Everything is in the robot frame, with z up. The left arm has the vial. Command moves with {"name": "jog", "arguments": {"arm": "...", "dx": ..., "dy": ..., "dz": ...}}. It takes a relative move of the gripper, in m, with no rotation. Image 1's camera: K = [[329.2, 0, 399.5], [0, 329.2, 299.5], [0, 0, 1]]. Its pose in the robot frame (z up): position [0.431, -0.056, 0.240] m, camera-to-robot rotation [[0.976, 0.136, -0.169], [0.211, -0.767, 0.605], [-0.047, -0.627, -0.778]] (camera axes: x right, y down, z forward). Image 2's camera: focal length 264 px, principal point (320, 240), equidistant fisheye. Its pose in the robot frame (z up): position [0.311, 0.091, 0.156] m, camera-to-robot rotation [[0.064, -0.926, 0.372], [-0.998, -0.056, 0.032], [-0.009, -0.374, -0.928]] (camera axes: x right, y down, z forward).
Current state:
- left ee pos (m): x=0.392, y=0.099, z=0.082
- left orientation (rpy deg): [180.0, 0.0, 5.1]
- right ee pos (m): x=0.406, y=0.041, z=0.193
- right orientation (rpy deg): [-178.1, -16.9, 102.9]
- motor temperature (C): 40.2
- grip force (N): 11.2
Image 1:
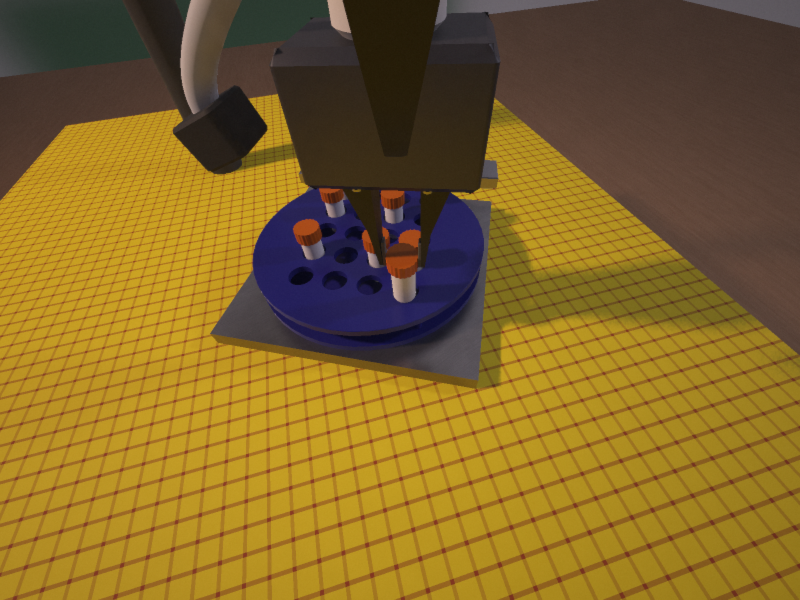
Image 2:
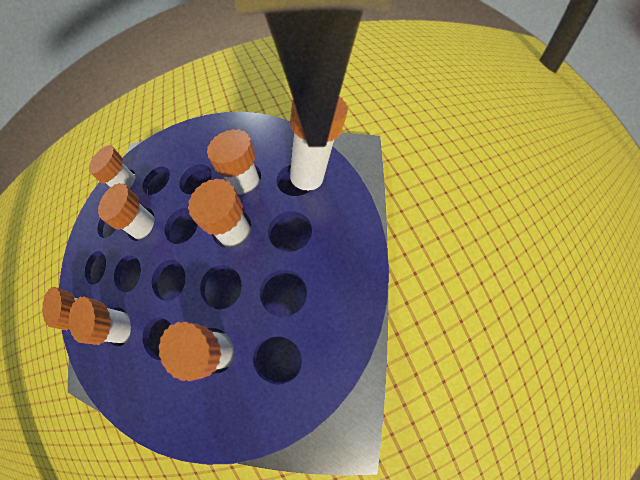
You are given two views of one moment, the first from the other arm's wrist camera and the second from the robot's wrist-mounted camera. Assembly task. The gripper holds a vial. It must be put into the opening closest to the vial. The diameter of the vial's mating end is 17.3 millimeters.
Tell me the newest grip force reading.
11.2 N

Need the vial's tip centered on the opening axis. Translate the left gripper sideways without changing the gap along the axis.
{"name": "jog", "arguments": {"arm": "left", "dx": 0.000, "dy": 0.005, "dz": 0.000}}

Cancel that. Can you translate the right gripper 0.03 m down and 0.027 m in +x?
{"name": "jog", "arguments": {"arm": "right", "dx": 0.027, "dy": 0.000, "dz": -0.030}}
